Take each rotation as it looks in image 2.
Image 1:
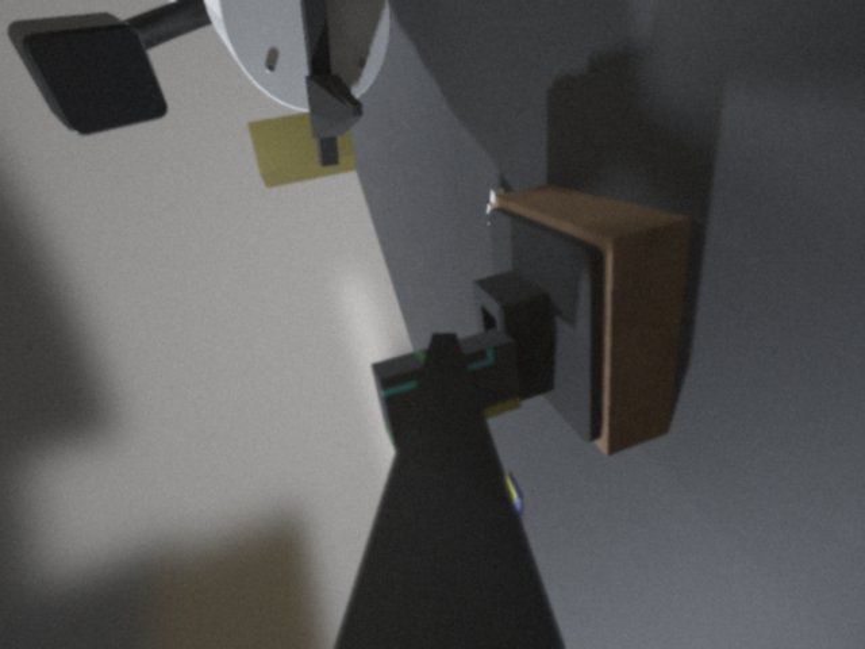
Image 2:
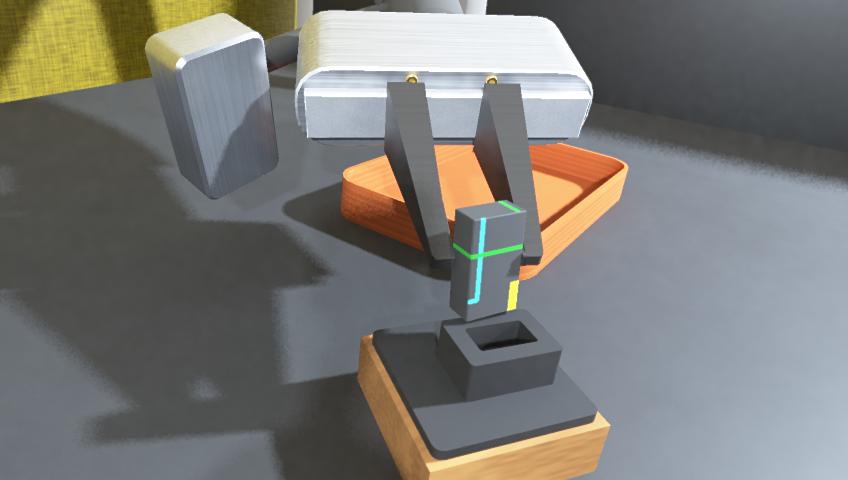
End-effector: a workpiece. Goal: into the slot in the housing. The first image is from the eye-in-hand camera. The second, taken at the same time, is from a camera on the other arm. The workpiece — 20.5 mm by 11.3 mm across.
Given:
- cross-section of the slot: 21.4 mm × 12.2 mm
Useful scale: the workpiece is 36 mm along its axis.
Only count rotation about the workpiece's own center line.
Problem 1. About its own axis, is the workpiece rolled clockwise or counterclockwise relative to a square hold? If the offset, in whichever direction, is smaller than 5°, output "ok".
Counterclockwise
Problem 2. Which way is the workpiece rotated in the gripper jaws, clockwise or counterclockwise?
Counterclockwise
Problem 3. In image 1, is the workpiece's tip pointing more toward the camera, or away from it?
Away
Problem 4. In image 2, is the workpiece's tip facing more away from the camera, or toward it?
Away
